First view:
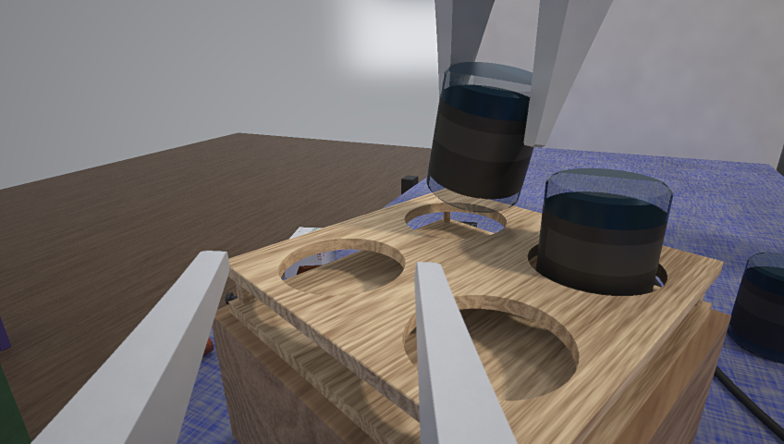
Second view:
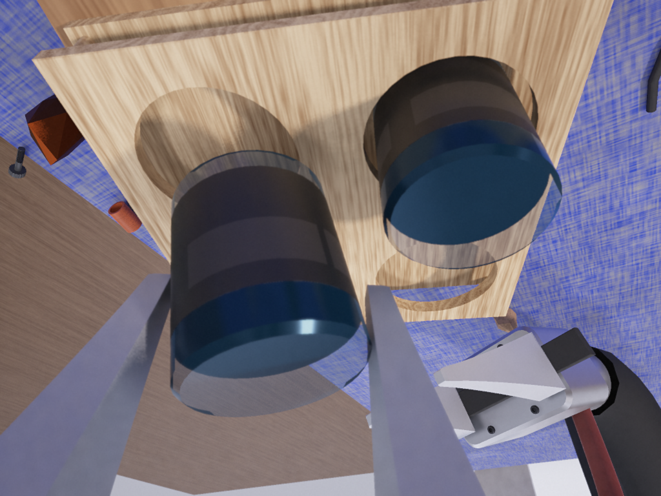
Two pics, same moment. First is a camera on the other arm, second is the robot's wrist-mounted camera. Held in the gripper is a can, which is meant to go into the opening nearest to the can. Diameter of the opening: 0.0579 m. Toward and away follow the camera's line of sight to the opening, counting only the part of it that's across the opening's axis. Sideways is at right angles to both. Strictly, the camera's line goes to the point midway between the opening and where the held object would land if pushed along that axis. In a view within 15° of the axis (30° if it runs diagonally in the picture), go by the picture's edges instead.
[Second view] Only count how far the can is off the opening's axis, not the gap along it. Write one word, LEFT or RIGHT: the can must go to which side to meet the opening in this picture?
LEFT

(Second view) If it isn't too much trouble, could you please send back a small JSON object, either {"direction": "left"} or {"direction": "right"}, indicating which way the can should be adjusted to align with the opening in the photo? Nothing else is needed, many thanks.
{"direction": "left"}

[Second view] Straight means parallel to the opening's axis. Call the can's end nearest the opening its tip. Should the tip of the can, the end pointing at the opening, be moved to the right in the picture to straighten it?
Yes

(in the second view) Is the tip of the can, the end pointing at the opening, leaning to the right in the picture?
No

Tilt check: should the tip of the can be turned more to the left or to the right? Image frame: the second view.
right
